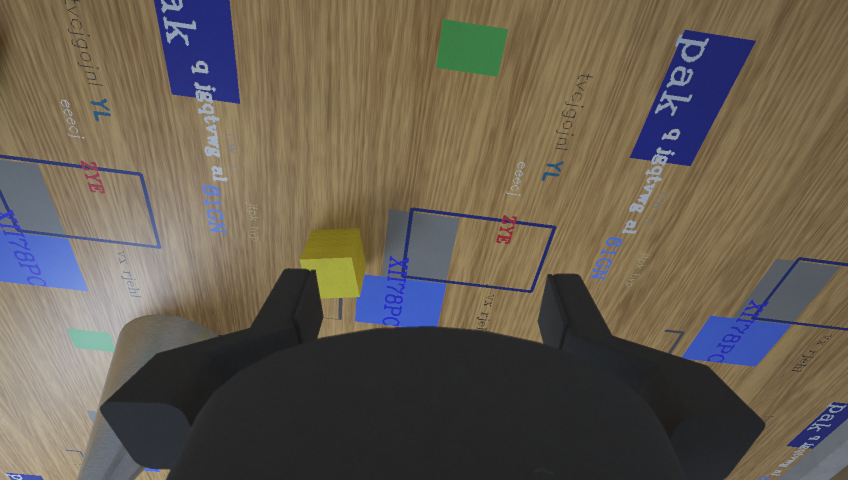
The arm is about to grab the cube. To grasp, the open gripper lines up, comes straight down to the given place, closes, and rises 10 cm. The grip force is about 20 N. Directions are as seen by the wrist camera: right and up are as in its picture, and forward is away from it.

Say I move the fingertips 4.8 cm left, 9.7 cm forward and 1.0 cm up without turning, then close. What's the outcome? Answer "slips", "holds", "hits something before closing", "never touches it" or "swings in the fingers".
holds

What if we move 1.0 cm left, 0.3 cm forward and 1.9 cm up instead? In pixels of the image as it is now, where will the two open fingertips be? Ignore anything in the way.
(285, 225) and (502, 229)

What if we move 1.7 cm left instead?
(260, 293) and (481, 298)

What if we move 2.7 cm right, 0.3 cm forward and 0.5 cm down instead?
(417, 311) and (635, 315)

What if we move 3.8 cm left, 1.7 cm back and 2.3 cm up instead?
(145, 205) and (401, 209)

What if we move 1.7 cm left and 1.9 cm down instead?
(258, 362) and (480, 367)

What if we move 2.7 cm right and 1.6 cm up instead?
(415, 234) and (638, 238)

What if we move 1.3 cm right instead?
(365, 293) and (587, 298)

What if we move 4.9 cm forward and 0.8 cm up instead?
(349, 257) and (508, 260)
